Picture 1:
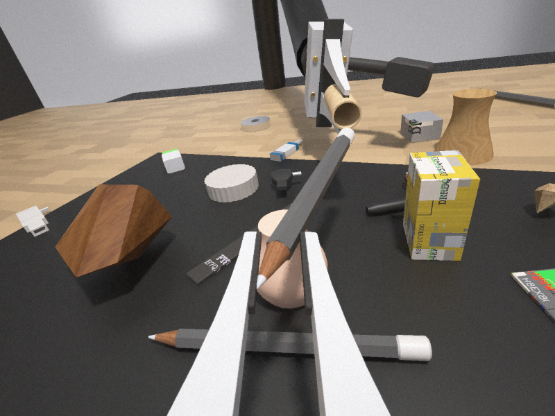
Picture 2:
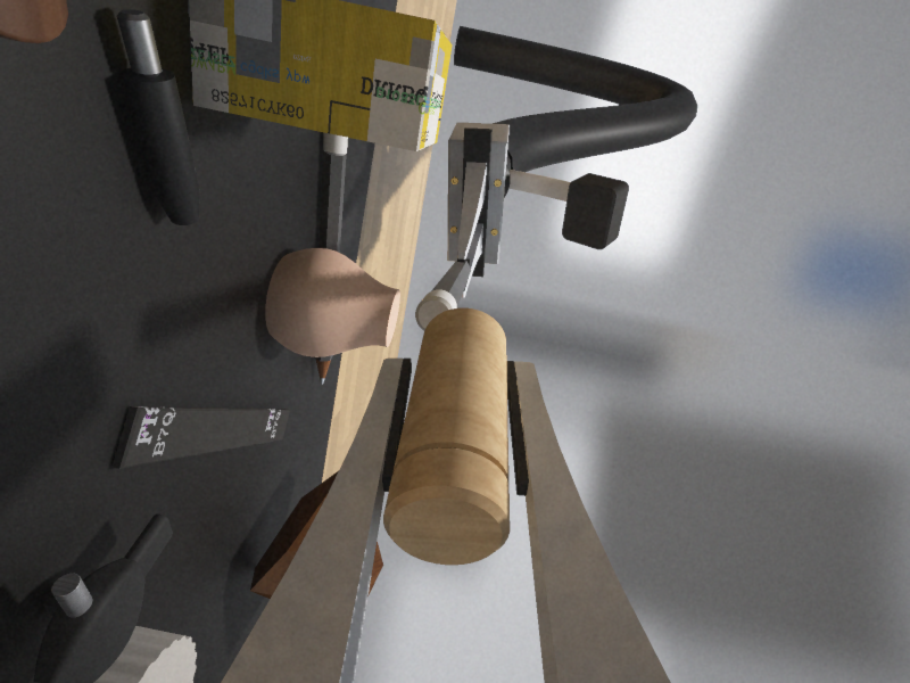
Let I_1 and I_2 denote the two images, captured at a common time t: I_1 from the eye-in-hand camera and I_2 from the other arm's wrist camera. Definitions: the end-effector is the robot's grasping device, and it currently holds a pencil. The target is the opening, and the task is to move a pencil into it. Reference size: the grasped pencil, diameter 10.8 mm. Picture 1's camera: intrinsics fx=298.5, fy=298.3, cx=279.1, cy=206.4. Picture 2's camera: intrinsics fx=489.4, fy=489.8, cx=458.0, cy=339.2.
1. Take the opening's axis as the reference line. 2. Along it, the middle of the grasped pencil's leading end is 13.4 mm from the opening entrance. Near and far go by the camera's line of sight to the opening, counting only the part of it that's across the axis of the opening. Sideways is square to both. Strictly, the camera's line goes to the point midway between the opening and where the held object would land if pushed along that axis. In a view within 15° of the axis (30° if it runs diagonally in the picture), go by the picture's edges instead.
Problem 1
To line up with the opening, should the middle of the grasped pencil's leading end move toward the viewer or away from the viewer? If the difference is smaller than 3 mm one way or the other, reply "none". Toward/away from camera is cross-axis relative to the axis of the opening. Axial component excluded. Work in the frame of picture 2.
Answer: none

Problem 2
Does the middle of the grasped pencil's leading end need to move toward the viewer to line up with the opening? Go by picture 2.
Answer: Yes

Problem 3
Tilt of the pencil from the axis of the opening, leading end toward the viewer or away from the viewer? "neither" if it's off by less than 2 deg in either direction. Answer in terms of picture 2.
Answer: Toward

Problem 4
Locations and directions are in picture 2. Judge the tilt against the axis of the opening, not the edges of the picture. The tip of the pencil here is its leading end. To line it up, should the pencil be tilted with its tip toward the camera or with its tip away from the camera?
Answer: Tilt it 21.1° with its tip away from the camera.

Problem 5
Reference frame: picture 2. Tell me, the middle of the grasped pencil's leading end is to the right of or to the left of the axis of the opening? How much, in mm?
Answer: 8.9 mm left
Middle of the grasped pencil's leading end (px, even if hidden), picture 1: [347, 134]
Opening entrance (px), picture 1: [346, 115]
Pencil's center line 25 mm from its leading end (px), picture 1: [339, 148]
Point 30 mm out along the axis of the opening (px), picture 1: [355, 130]
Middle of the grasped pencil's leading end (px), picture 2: [434, 316]
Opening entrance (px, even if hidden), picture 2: [464, 343]
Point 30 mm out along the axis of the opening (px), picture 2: [470, 285]
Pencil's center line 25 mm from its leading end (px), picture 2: [442, 301]
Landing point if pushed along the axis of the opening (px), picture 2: [428, 344]
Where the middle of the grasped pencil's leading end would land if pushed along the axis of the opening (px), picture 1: [343, 128]

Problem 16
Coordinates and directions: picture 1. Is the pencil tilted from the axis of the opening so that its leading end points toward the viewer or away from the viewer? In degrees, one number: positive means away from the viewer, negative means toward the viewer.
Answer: 12.2

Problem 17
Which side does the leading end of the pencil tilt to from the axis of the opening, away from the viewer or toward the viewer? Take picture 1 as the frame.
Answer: Away
